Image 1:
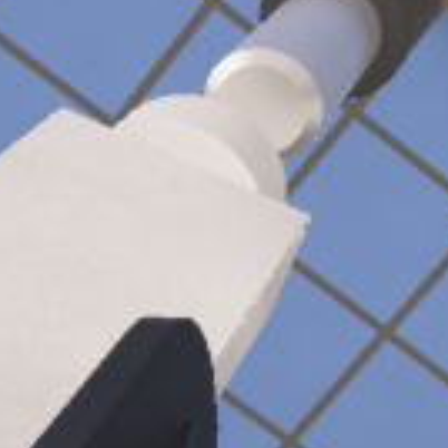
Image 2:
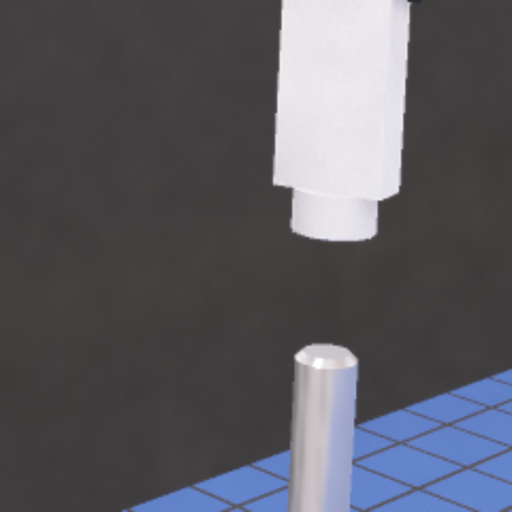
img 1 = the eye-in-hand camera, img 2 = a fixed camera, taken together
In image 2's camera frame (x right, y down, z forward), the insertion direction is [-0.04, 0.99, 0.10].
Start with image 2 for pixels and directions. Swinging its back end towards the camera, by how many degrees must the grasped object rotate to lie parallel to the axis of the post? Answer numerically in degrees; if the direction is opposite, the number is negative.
0
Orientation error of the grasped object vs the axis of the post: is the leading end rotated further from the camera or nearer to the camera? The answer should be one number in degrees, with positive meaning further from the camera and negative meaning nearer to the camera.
0
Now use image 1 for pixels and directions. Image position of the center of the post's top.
[260, 109]
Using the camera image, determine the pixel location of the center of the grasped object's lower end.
[195, 182]
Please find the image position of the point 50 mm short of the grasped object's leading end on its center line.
[26, 372]
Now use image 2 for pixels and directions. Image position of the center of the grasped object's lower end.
[333, 230]
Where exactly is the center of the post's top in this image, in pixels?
[326, 351]
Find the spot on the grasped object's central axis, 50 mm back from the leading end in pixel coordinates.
[345, 19]
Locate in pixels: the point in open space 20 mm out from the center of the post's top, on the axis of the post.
[331, 269]
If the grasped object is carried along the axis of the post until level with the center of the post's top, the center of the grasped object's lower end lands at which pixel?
[326, 351]
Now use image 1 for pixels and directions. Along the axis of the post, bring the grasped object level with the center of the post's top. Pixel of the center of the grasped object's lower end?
[260, 109]
